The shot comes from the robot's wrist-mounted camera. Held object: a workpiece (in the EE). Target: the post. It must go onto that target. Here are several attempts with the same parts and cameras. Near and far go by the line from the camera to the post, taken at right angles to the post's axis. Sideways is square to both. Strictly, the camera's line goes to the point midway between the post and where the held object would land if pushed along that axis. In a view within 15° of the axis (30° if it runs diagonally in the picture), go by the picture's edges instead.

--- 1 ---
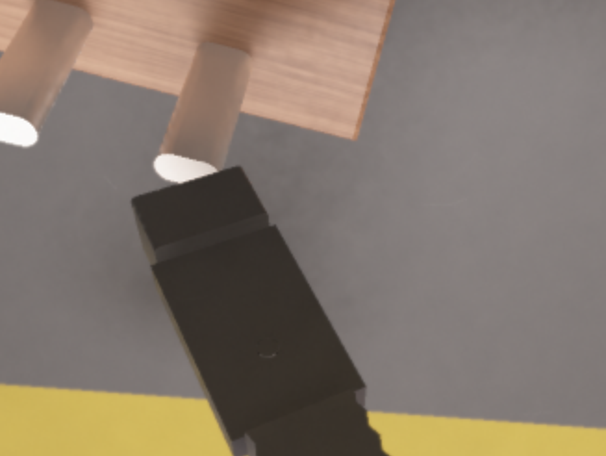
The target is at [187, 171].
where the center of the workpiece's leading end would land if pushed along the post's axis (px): [201, 174]
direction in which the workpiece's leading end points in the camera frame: [-0.47, -0.77, 0.44]

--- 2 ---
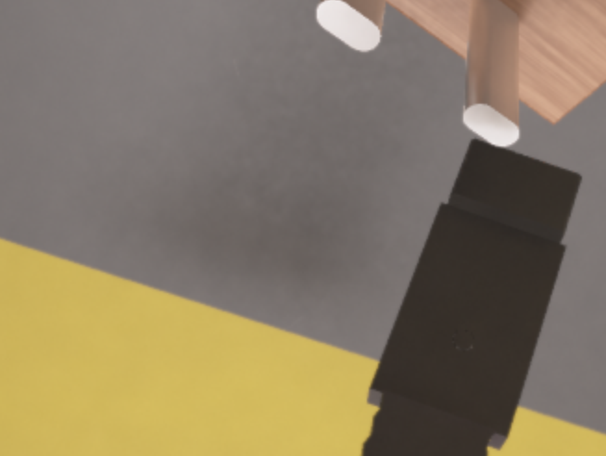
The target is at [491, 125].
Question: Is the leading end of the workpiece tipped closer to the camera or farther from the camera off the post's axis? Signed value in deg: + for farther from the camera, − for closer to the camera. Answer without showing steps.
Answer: -9.1
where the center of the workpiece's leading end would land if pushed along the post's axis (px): [518, 120]
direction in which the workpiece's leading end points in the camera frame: [0.32, -0.86, 0.41]

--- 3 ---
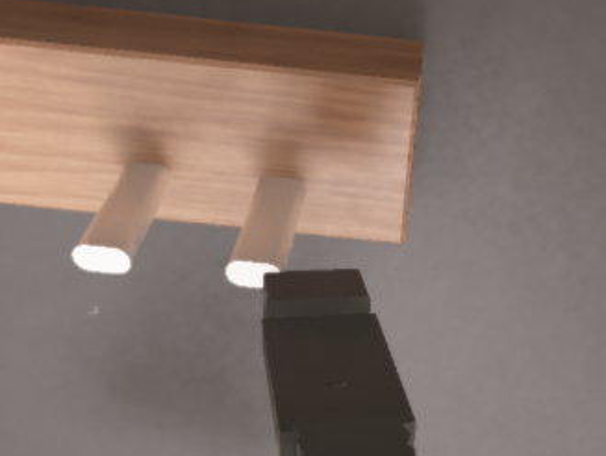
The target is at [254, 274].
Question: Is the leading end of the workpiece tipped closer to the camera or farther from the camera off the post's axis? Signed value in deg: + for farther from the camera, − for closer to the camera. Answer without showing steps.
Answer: 12.2
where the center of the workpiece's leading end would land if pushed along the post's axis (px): [316, 278]
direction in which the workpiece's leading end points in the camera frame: [-0.22, -0.53, 0.82]

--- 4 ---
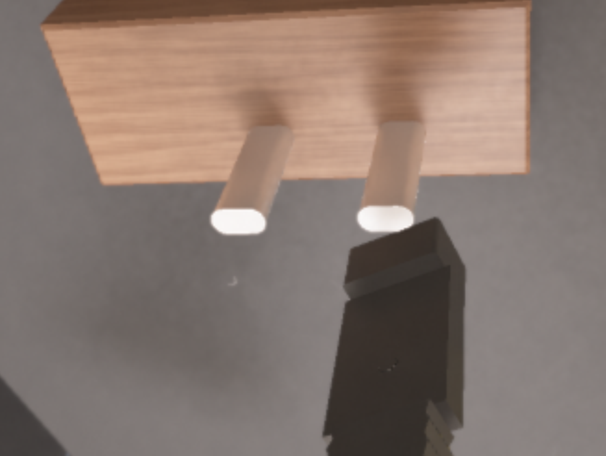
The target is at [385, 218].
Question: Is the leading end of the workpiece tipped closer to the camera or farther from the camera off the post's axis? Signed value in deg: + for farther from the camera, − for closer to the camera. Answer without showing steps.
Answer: 2.8
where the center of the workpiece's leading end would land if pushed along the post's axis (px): [414, 216]
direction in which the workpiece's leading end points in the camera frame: [0.05, -0.66, 0.75]

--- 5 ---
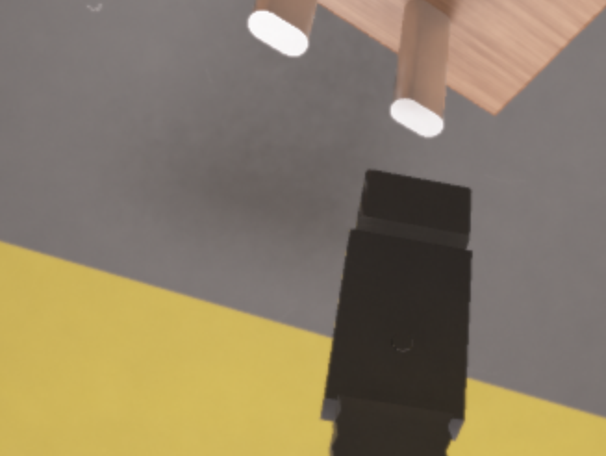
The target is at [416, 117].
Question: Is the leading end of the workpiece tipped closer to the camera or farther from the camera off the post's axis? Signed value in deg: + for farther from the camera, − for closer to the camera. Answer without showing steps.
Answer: 0.0
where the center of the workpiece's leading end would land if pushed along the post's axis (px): [422, 112]
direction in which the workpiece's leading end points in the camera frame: [0.07, -0.81, 0.58]

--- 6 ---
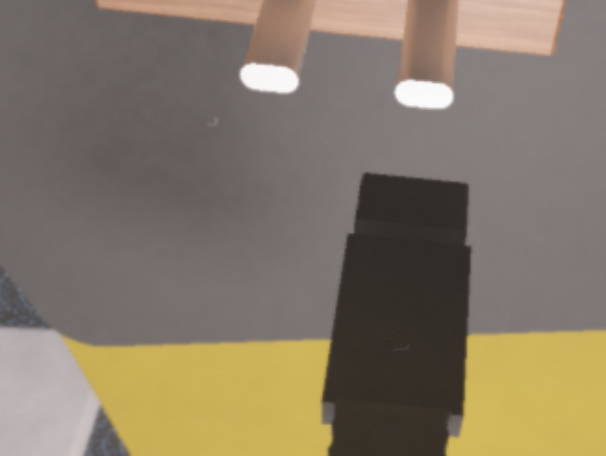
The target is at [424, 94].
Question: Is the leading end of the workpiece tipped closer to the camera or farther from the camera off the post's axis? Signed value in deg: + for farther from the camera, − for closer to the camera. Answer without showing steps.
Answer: 0.0
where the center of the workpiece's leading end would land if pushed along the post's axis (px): [424, 94]
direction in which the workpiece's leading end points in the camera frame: [0.07, -0.81, 0.58]
